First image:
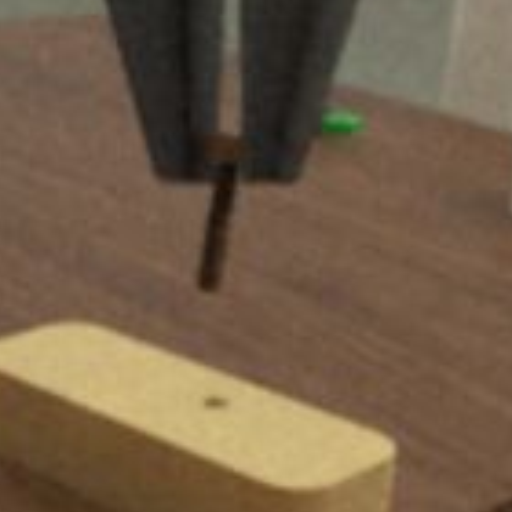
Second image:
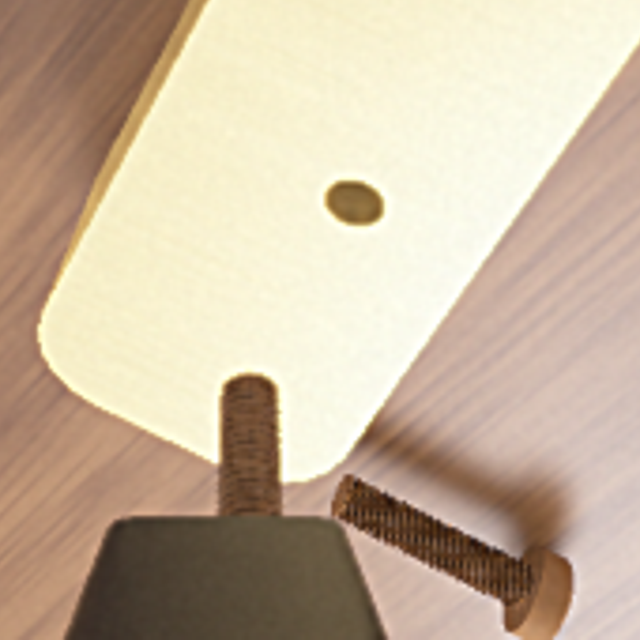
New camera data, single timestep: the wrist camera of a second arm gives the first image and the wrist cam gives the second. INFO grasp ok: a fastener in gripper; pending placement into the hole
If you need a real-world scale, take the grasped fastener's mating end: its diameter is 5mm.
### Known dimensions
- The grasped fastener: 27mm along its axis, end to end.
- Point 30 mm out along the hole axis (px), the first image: (223, 246)
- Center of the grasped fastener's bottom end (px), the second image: (249, 390)
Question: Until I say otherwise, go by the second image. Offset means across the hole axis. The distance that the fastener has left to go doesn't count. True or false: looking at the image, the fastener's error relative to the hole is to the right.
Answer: False
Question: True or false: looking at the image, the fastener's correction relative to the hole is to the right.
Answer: True
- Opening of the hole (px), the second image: (354, 203)
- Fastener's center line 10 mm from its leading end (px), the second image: (250, 506)
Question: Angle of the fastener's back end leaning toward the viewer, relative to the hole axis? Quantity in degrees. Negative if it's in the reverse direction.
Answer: -1
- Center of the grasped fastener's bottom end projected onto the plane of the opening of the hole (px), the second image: (301, 186)
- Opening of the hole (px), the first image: (214, 402)
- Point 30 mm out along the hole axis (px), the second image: (294, 486)
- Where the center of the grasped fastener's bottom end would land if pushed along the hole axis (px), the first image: (201, 410)
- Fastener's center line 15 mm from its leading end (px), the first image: (221, 206)
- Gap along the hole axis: 23.0 mm
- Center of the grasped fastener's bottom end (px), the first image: (207, 291)
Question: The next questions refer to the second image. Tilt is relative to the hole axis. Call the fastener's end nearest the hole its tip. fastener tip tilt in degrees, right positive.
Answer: -12
